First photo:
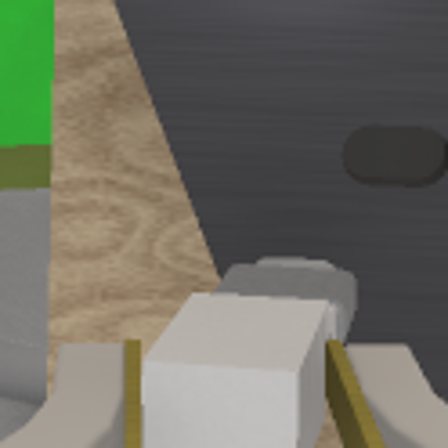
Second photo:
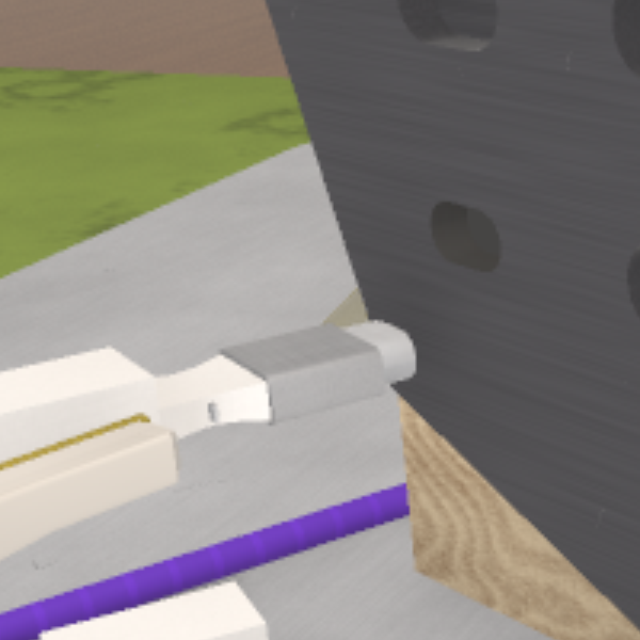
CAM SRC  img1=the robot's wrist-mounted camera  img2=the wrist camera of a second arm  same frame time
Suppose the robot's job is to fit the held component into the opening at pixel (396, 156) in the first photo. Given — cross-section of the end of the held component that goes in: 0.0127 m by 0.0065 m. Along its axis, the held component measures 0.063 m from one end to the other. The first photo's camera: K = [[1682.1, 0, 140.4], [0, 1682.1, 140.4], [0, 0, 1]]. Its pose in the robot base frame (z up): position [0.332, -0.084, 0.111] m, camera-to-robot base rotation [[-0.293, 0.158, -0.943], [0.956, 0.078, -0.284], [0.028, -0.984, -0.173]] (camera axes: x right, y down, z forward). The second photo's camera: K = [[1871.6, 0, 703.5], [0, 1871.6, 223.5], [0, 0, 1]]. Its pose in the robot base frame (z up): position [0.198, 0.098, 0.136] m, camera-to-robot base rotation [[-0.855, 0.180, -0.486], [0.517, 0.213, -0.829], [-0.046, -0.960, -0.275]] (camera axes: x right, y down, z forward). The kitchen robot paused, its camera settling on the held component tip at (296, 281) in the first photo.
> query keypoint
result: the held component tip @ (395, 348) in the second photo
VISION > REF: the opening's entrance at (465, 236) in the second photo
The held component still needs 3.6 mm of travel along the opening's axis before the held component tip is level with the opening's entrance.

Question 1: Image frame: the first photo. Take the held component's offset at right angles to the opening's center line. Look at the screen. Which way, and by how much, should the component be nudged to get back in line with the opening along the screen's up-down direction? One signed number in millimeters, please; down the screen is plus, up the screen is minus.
-17 mm
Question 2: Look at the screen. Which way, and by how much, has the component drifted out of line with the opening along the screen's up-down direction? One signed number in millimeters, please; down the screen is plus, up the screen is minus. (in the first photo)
+17 mm
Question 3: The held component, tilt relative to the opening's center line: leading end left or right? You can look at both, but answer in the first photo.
Right
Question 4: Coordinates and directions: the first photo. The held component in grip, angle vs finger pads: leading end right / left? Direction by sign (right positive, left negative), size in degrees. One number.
13
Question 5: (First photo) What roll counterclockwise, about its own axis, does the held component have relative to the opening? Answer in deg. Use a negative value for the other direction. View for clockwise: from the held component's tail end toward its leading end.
1
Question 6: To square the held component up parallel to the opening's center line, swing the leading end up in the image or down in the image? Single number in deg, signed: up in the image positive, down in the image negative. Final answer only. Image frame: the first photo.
1
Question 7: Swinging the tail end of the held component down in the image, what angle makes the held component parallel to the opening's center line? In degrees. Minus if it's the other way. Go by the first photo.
1
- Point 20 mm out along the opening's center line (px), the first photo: (410, 185)
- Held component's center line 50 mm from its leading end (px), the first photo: (238, 393)
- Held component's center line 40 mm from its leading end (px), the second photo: (98, 423)
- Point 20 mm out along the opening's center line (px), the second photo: (332, 274)
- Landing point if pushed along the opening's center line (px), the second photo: (417, 341)
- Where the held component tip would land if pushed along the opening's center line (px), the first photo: (295, 274)
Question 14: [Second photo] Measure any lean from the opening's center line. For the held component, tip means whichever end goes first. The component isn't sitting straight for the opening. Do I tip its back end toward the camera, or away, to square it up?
Toward
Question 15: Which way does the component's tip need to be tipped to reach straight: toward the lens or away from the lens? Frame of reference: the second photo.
Away from the lens, by 8°.
